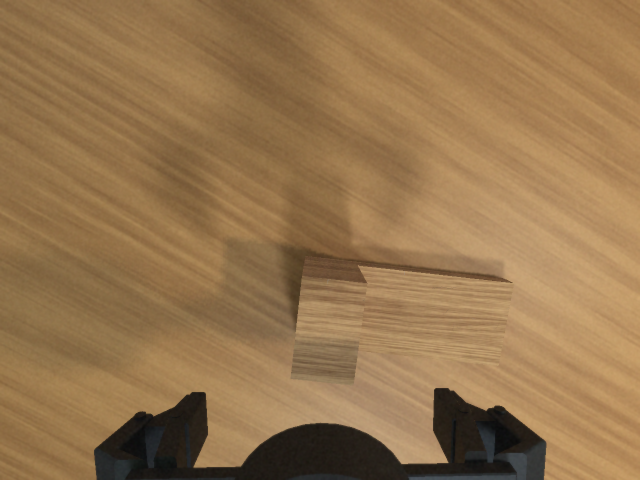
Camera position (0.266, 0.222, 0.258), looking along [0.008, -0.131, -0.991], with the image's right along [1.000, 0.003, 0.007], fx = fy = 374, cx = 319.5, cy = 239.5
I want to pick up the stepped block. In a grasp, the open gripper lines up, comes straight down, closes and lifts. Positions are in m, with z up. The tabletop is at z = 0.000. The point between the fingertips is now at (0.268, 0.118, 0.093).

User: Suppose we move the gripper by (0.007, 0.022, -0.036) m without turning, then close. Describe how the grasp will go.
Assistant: It's held firmly, and lifts cleanly.

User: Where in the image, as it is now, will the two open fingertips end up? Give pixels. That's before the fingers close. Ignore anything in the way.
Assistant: (236, 339) and (427, 336)

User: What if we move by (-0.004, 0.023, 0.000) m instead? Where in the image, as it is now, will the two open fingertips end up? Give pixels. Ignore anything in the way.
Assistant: (196, 368) and (425, 364)

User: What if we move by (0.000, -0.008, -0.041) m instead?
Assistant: (228, 385) and (411, 382)

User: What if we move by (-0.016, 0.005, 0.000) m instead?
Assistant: (173, 404) and (400, 400)

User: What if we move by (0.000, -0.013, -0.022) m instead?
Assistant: (220, 411) and (419, 408)
